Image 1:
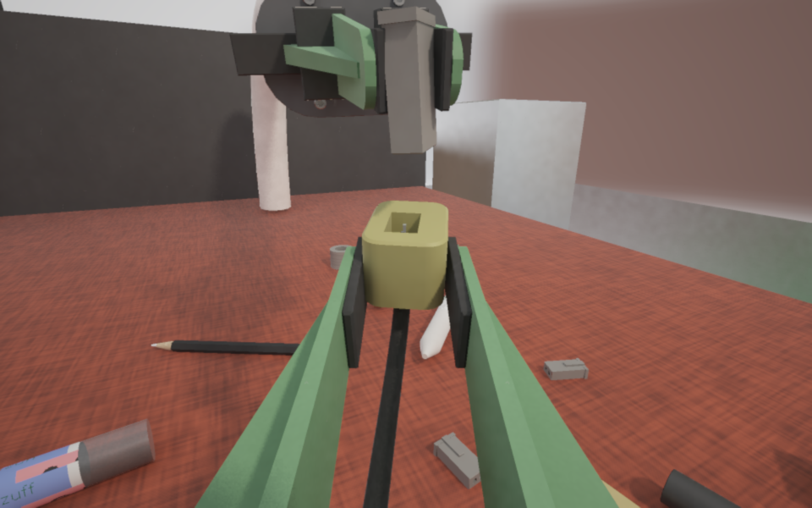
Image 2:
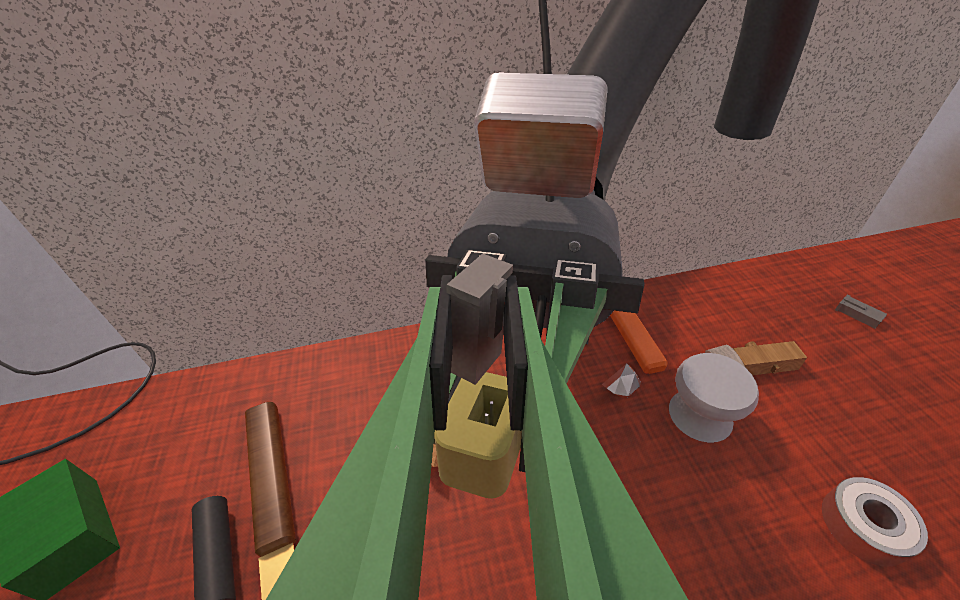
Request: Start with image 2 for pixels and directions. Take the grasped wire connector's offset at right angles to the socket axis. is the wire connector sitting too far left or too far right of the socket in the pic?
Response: too far left

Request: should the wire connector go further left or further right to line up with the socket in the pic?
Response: further right

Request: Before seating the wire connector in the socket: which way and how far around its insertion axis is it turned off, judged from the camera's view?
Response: clockwise 13°

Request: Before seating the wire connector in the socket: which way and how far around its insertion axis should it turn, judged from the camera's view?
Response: counterclockwise 13°

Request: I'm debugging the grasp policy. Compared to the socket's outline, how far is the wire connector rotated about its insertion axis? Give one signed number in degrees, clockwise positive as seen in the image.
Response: 13°

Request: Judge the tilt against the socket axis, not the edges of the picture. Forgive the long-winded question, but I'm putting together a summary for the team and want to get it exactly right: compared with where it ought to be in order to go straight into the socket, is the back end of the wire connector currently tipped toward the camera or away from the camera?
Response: Toward

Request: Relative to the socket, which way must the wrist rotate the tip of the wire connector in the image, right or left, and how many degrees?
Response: Right, 4 degrees

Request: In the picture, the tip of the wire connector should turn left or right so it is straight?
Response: right

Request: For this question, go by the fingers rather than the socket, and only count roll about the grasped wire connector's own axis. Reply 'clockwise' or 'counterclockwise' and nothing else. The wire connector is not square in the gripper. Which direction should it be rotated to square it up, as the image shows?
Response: counterclockwise

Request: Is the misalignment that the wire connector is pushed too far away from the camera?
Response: No

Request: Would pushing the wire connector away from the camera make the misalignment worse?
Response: No
